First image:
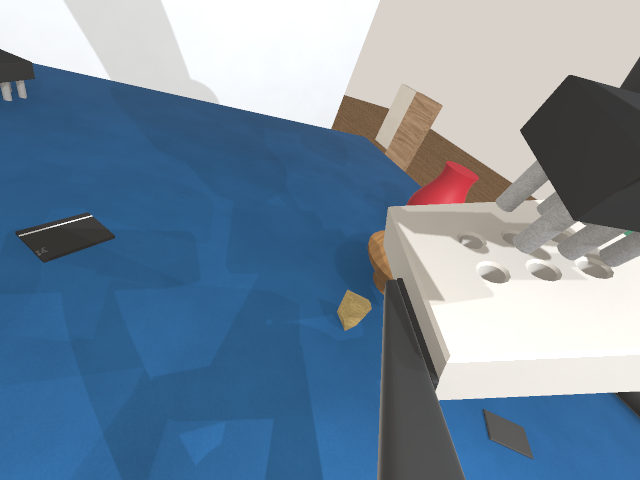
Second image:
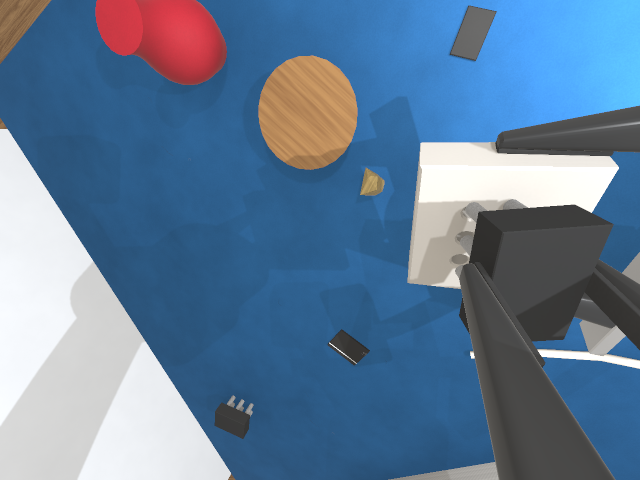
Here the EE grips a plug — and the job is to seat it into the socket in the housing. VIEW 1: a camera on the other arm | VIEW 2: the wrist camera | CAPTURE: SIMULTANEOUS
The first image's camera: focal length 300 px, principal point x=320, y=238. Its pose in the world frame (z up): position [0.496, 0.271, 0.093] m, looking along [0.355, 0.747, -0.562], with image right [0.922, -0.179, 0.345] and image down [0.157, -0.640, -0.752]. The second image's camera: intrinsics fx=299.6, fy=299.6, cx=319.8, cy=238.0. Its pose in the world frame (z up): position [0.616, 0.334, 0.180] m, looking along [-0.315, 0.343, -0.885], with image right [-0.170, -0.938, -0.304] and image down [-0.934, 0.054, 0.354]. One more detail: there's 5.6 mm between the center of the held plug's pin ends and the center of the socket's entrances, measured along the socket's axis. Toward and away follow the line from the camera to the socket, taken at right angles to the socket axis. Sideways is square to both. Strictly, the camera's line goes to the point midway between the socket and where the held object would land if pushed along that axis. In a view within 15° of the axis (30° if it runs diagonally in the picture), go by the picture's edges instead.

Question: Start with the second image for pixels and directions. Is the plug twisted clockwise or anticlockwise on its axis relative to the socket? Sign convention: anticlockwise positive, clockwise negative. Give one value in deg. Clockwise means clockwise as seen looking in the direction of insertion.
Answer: -1
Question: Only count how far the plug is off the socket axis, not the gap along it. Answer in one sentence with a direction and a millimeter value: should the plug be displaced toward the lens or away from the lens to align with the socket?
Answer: It should be displaced 5 mm away from the lens.
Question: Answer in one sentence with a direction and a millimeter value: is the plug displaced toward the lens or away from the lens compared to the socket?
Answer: It is displaced 5 mm toward the lens.
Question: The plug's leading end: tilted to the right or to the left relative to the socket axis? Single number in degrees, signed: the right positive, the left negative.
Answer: -20
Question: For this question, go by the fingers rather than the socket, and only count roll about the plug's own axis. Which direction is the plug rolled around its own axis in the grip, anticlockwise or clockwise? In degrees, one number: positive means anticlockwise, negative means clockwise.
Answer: 0
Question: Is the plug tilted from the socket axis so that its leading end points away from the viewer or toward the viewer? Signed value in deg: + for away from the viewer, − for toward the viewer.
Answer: 8
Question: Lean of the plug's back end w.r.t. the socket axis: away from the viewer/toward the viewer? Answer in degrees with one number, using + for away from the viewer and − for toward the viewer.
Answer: -8
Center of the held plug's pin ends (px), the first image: x=555, y=231
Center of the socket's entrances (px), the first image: x=528, y=252
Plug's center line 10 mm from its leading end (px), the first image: x=594, y=204
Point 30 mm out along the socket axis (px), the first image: x=592, y=134
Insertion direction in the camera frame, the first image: [0.03, 0.78, 0.63]
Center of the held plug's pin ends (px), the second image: x=484, y=240
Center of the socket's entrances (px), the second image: x=483, y=239
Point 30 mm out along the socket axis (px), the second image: x=496, y=309
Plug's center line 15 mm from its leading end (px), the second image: x=509, y=264
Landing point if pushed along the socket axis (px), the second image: x=482, y=229
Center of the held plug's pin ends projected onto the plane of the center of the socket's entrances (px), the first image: x=545, y=248
